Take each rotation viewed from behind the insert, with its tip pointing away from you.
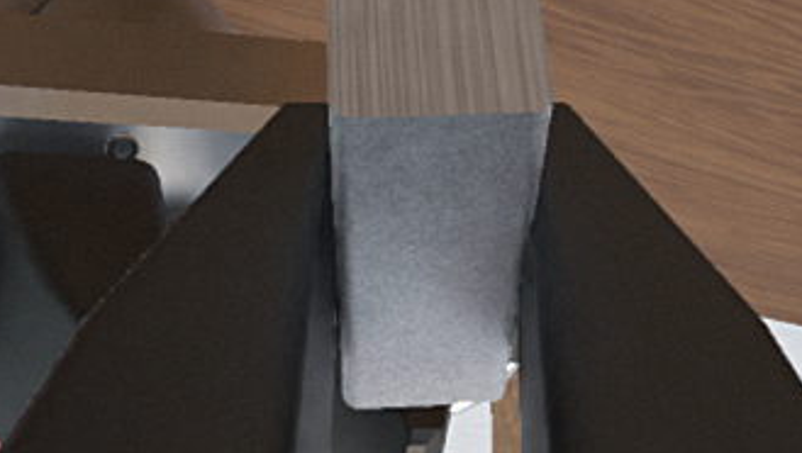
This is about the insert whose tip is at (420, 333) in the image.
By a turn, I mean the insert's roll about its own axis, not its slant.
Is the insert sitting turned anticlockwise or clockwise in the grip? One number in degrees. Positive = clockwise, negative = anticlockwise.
-4

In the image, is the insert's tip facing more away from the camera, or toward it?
Away

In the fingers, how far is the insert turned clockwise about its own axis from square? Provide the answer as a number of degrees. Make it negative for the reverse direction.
-4
